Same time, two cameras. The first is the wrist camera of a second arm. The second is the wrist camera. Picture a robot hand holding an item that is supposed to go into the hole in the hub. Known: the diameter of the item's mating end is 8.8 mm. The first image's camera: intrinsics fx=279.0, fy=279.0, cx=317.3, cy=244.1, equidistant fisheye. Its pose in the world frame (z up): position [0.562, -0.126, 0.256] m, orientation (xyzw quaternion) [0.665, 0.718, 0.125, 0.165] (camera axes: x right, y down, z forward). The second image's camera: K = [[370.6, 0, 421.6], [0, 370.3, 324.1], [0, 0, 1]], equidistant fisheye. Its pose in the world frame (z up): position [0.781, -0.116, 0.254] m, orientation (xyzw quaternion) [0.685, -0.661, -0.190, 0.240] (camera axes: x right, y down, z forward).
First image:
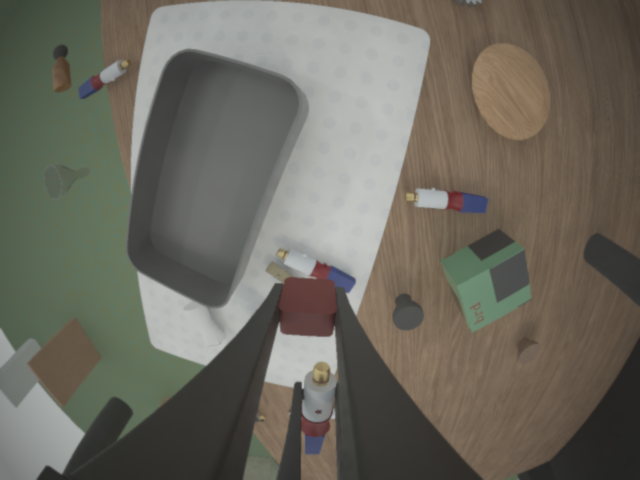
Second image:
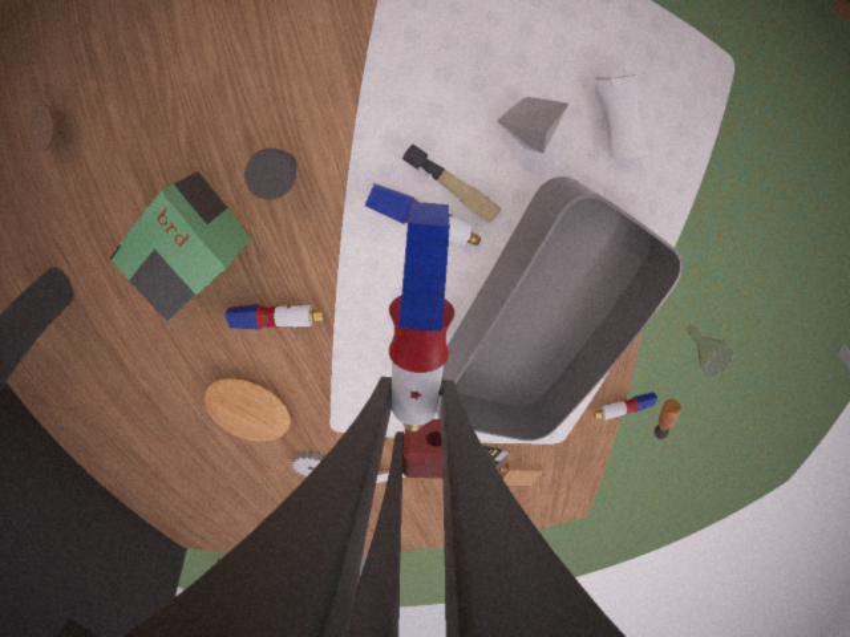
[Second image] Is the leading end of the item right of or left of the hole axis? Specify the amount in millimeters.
10.0 mm left
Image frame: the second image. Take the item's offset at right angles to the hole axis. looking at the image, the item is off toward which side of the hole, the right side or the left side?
the left side
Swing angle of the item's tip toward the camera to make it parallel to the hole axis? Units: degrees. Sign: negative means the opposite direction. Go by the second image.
+7
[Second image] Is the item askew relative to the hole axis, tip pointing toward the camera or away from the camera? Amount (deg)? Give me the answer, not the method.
7° away
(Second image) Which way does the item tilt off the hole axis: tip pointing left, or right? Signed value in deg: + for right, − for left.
-1
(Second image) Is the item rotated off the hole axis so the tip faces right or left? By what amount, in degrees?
1° left
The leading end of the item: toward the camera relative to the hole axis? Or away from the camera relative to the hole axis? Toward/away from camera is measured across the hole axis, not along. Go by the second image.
toward
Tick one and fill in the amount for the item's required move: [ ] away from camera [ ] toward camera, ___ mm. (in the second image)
Away from camera, 10.8 mm
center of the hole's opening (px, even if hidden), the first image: (302, 322)
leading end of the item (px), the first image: (322, 366)
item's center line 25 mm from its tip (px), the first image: (318, 396)
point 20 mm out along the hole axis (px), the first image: (301, 350)
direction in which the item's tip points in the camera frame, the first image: [0.07, -0.93, -0.35]
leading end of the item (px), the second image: (412, 423)
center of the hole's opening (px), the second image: (435, 438)
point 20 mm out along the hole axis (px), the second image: (439, 407)
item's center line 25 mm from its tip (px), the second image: (416, 380)
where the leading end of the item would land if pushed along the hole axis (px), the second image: (411, 455)
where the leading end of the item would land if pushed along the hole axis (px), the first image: (325, 339)
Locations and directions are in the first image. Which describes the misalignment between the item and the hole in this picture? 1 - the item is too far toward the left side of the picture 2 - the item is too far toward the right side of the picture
2
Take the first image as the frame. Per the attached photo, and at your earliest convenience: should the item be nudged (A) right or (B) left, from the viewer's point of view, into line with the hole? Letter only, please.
B
